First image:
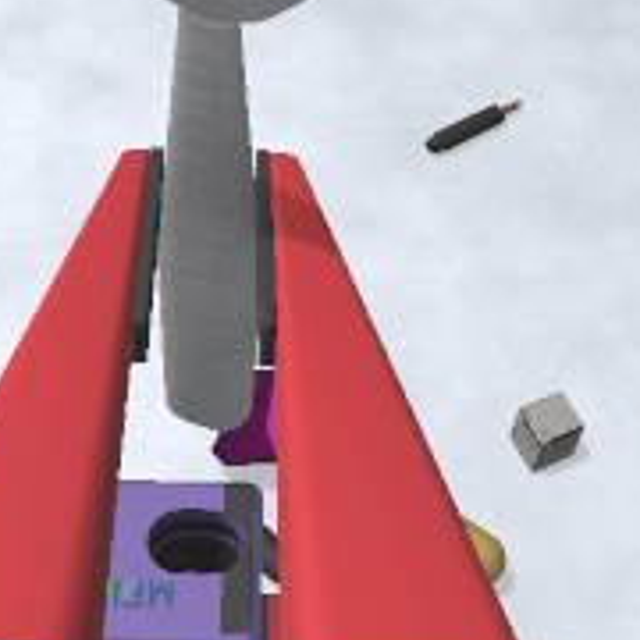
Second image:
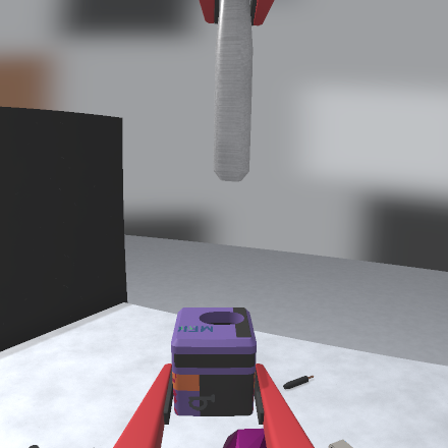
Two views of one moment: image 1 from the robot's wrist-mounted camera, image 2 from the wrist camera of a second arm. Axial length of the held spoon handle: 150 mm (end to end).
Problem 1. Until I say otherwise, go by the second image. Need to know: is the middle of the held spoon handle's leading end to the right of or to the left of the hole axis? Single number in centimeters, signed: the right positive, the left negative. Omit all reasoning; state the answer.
0.35
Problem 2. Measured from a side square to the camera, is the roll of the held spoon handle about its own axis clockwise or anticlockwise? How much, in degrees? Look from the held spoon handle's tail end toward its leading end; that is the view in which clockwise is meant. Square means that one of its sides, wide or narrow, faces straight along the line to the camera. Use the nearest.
clockwise, 17.2°
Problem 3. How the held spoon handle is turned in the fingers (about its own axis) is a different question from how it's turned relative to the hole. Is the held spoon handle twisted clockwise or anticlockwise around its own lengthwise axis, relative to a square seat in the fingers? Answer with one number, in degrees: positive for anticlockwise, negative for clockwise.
-19.6
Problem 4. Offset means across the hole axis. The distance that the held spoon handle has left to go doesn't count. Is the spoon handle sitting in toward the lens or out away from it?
in
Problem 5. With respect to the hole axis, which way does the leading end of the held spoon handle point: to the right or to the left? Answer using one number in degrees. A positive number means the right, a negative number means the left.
-1.2
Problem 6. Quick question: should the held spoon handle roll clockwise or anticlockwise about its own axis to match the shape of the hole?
anticlockwise
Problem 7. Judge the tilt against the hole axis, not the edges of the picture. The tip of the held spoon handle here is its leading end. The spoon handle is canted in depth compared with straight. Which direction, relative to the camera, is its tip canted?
Away from the camera
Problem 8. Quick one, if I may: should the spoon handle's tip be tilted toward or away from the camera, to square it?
Toward
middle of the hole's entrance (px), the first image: (195, 541)
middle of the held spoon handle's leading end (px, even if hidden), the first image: (208, 408)
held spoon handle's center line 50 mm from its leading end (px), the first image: (208, 272)
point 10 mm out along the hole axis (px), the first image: (194, 522)
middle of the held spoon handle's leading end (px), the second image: (230, 180)
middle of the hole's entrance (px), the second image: (221, 317)
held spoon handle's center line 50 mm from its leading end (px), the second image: (233, 59)
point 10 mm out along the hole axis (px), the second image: (221, 297)
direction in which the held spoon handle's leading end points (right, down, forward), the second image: [-0.02, 0.92, 0.38]
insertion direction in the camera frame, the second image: [0.00, 0.96, 0.28]
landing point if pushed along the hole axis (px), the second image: (229, 319)
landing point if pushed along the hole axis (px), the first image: (212, 549)
